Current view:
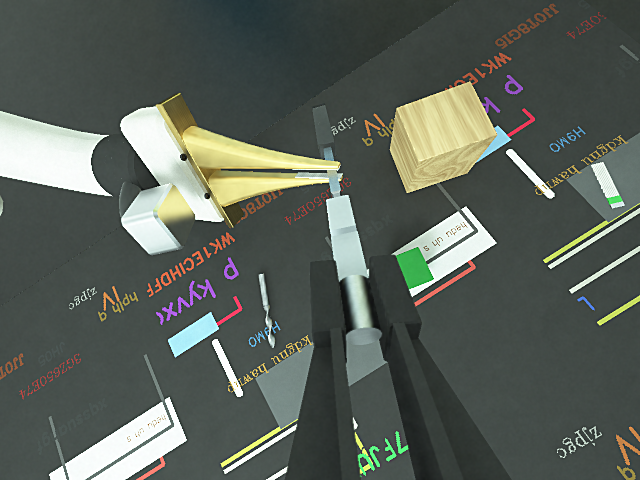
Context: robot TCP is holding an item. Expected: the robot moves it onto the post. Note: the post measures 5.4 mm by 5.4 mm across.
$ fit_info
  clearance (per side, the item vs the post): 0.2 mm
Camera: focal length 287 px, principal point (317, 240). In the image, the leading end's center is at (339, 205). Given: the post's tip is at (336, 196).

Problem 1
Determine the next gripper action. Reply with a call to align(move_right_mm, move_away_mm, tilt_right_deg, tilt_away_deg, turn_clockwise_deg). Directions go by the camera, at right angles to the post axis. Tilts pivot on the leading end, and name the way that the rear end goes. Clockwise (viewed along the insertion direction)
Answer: align(-0.1, 0.1, 1, 0, 0)
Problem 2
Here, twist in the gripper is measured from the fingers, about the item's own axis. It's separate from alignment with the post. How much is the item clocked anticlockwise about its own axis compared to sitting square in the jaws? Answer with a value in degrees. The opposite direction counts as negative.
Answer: 9
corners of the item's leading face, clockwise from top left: (325, 199), (348, 194), (351, 212), (330, 216)
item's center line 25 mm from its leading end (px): (345, 238)
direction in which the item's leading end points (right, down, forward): [-0.05, -0.68, 0.73]
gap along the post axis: 9.1 mm
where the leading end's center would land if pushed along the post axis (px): (337, 195)
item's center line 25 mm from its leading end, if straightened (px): (345, 238)
